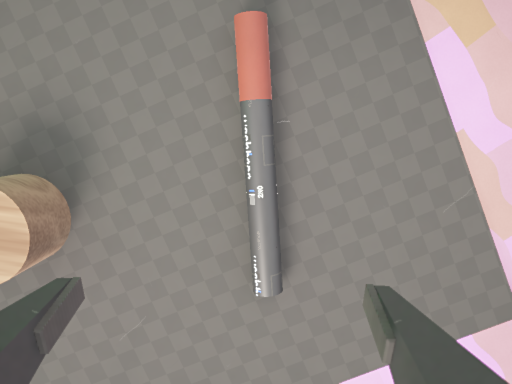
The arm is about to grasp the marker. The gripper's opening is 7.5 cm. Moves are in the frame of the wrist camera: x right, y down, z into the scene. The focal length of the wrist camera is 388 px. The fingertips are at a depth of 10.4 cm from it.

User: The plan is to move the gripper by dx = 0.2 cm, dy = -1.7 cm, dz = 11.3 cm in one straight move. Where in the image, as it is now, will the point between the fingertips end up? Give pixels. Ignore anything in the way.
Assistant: [244, 209]

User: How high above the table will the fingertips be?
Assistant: -0.6 cm

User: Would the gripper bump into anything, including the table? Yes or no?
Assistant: Yes
